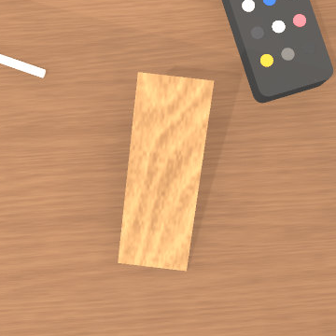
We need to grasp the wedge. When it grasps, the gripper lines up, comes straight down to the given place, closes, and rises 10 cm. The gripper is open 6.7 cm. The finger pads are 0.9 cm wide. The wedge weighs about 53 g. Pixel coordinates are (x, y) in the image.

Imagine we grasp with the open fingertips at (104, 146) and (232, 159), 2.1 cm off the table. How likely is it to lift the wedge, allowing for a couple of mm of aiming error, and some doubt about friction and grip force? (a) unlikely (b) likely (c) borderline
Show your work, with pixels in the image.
Way in: clear.
The fingers overlap it by 1.2 cm from their tips.
Width at the pads: 3.6 cm
Once gripped, the pads press on it head-on.
Weight: about 53 g
Center of mass: (165, 152), 0.1 cm horizontally from the middle of where it's gripped
The pads can hold that.
Answer: b
